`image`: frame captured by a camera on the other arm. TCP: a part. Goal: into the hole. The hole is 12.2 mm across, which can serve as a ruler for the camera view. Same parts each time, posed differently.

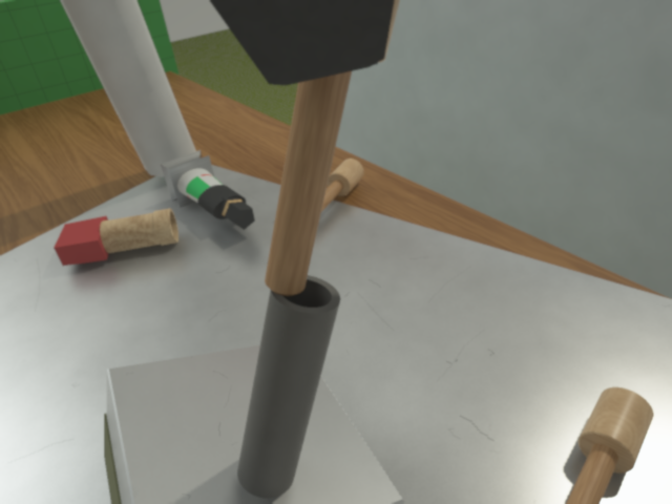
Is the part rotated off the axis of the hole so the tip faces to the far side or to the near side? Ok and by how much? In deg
2° to the far side
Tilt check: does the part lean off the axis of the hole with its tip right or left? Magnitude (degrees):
0°
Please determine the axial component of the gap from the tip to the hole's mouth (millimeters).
0.3

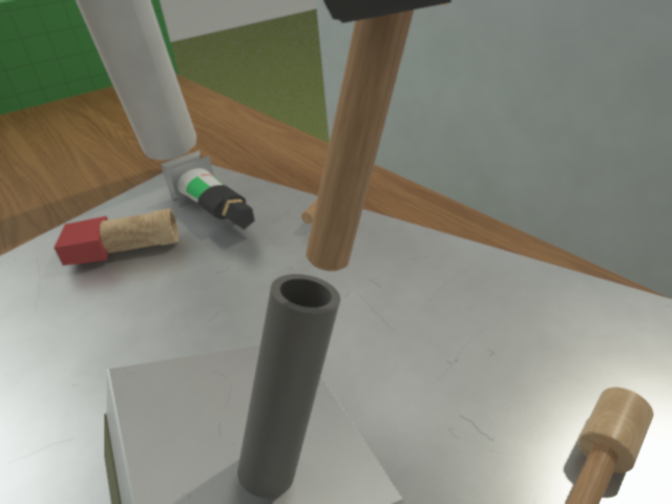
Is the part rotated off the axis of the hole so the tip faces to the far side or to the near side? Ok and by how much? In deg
0°
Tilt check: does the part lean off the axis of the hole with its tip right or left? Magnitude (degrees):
0°
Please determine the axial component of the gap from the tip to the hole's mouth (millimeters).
11.2

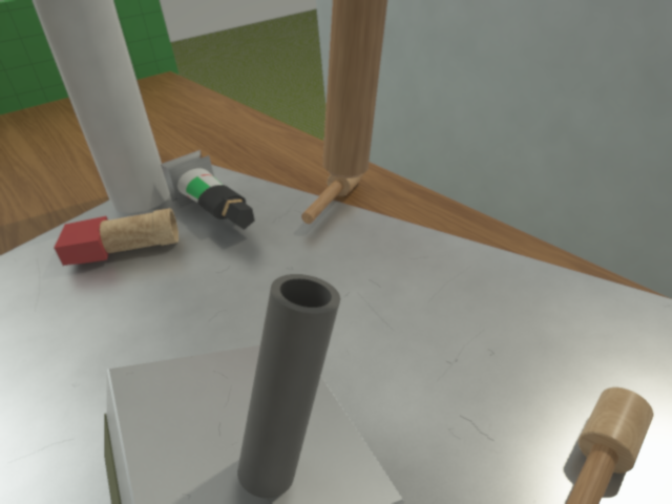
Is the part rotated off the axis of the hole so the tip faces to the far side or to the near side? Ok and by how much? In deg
8° to the far side
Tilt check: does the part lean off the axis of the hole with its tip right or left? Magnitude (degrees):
8° right
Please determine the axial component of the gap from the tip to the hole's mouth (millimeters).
30.4

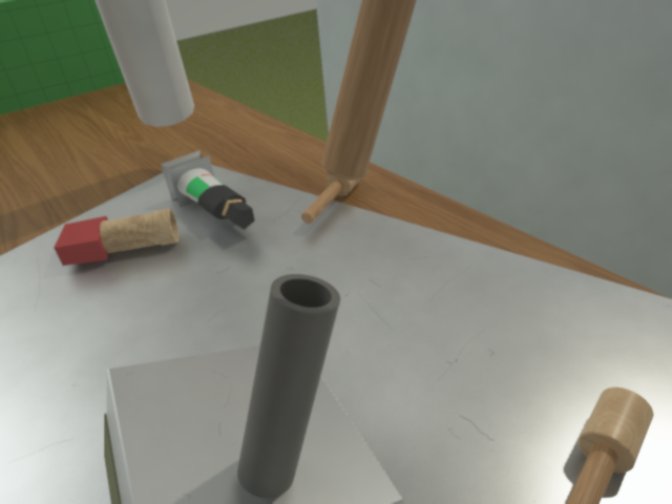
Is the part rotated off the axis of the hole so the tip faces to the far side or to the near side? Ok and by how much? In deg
0°
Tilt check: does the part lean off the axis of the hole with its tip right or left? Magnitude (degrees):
2° left
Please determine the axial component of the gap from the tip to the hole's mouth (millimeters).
29.7

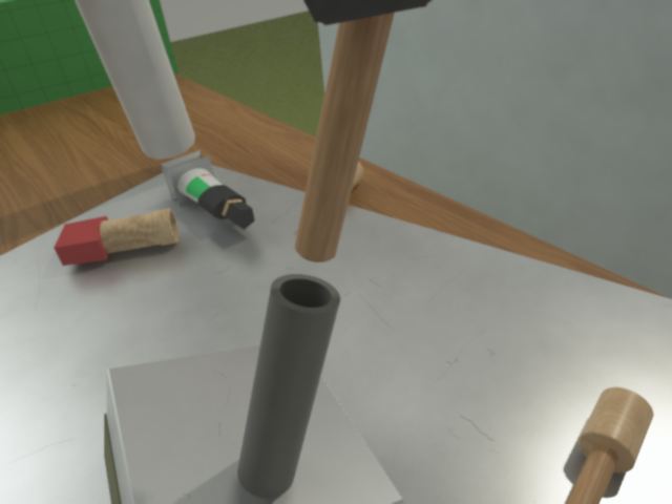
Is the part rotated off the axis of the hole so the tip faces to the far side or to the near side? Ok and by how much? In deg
0°
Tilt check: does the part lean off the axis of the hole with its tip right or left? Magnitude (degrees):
0°
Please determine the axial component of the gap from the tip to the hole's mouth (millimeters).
10.1

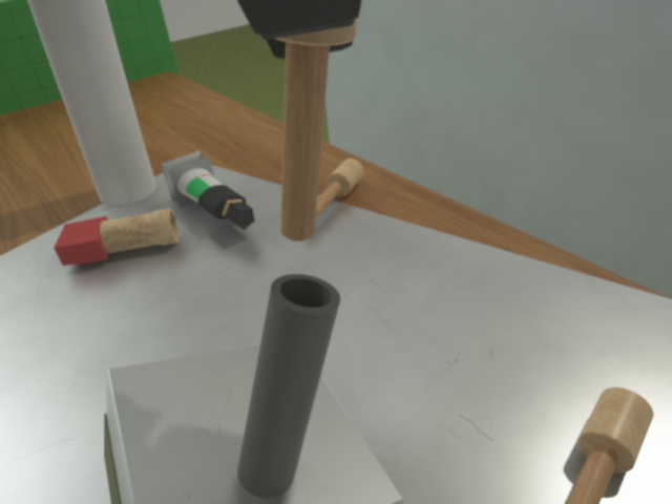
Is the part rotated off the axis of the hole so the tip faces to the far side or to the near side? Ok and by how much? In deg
11° to the far side
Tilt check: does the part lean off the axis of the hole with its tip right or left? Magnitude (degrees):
6° right
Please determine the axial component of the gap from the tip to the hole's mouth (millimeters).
2.3

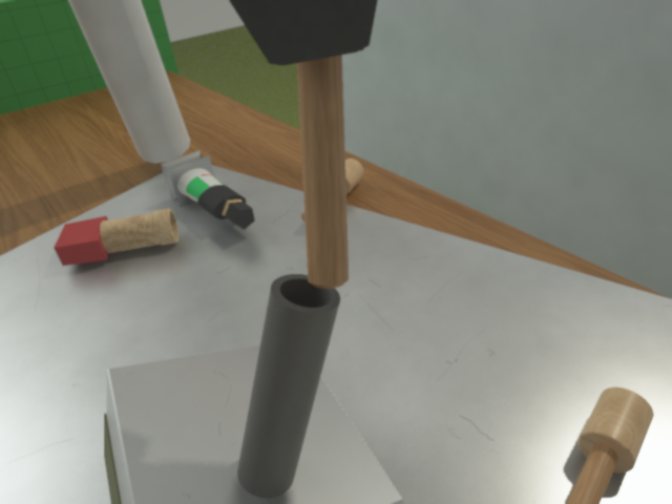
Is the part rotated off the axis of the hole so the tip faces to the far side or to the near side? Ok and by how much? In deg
12° to the near side
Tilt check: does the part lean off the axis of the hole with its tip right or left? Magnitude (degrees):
15° right
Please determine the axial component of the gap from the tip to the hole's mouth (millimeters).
3.6

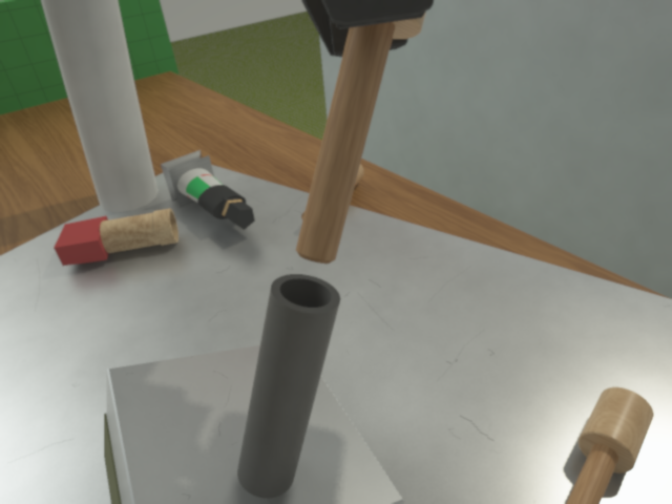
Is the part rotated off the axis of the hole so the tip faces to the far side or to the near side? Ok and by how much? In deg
17° to the near side
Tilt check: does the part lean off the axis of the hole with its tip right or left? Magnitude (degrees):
2° left
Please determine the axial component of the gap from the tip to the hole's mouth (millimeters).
8.2
